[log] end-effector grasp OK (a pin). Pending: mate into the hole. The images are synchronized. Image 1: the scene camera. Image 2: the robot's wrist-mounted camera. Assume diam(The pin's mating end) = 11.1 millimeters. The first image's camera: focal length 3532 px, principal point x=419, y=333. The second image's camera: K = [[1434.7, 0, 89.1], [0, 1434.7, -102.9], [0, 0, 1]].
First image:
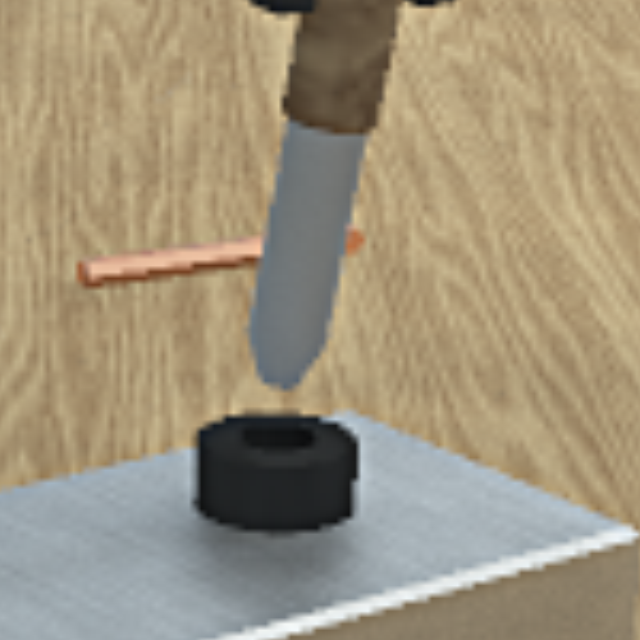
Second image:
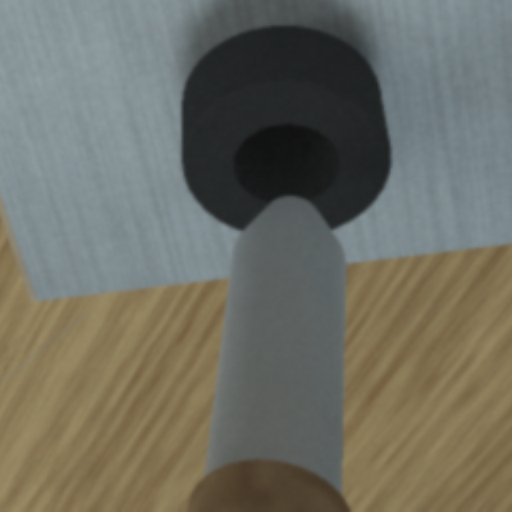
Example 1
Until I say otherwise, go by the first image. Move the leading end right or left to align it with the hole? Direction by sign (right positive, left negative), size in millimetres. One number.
0

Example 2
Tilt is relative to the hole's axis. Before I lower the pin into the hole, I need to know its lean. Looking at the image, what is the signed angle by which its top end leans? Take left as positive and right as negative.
-8.6°

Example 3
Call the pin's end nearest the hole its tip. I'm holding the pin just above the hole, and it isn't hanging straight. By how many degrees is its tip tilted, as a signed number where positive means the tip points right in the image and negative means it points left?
-8.6°
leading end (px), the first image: x=278, y=381
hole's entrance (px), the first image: x=276, y=437
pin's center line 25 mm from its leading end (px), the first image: x=311, y=210
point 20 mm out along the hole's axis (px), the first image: x=281, y=298
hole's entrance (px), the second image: x=286, y=165
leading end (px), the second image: x=292, y=218
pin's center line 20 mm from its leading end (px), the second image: x=282, y=356
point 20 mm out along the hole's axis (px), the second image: x=299, y=306
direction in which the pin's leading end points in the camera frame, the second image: [0.17, -0.42, 0.89]
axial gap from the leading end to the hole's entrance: 8 mm
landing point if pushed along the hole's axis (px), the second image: x=287, y=164
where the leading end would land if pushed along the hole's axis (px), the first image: x=276, y=437
